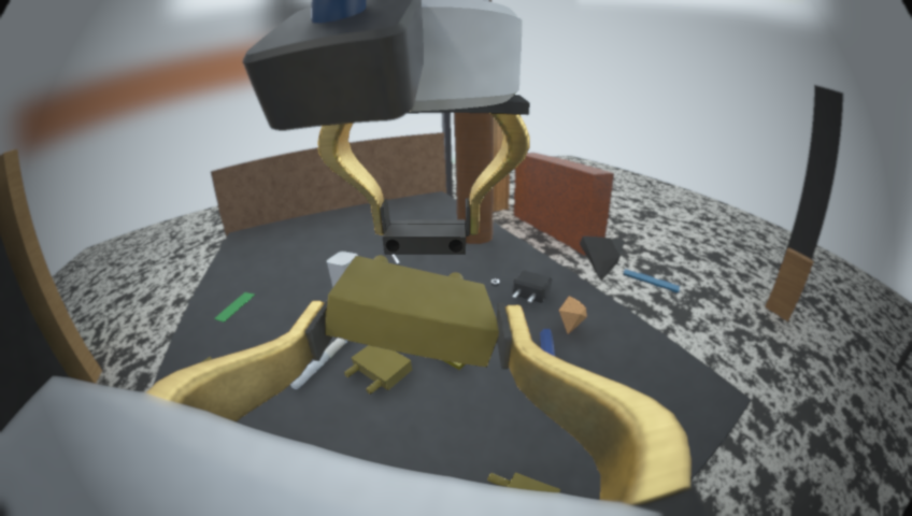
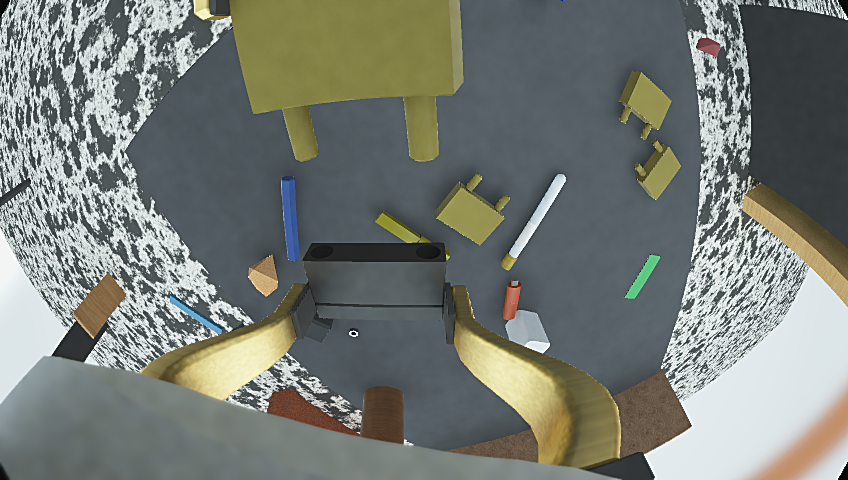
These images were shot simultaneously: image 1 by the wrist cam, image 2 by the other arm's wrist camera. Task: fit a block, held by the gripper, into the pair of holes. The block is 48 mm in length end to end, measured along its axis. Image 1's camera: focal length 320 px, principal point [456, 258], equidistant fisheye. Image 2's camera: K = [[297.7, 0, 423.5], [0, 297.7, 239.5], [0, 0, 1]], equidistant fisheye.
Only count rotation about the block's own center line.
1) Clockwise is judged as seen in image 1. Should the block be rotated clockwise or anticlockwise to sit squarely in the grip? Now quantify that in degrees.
Anticlockwise, 15°
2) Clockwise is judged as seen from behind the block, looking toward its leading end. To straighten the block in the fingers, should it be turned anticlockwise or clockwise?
Anticlockwise
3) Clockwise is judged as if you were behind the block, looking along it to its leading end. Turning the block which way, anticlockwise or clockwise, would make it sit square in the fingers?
Anticlockwise
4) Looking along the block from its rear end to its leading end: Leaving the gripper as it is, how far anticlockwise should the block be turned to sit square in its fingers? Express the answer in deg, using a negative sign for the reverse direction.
15
